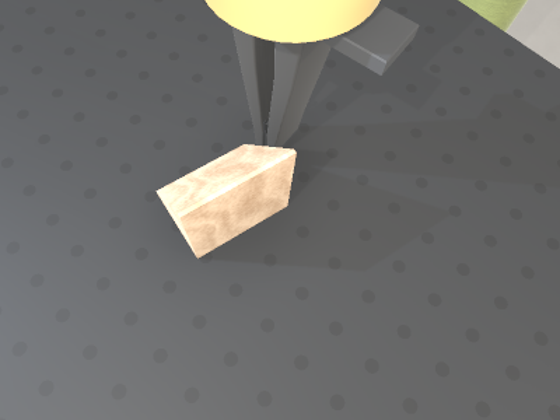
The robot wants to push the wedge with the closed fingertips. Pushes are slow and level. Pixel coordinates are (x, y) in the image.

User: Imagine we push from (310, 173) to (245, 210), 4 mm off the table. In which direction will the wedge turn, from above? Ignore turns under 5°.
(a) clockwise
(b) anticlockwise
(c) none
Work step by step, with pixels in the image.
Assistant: In the image, it goes mostly left.
The center of mass is at (226, 193). Projected to the push's height, it's at (228, 205).
The push's line passes below the center of mass.
Pushing left, below the center of mass, turns it clockwise.
Answer: a
